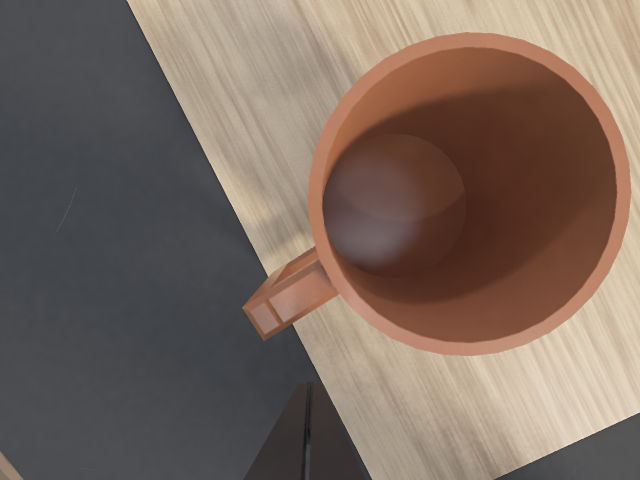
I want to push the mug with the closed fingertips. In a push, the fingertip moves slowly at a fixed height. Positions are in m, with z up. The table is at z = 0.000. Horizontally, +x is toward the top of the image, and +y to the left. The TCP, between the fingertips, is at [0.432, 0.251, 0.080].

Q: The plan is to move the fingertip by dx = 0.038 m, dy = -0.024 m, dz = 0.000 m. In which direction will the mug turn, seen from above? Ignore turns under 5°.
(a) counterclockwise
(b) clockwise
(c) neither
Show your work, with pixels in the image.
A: The push goes from [310, 389] to [386, 273].
In the image, it goes mostly up.
The center of mass is at [400, 212]. Projected to the push's height, it's at [423, 212].
The push's line passes through the center of mass.
Pushing up, through the center of mass, slides it with almost no turn.
Answer: c

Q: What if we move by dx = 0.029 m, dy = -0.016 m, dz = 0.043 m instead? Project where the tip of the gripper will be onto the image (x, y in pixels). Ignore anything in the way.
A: [379, 347]

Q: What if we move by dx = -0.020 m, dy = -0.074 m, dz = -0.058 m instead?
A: [468, 374]

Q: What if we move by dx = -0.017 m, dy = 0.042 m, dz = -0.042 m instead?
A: [218, 380]
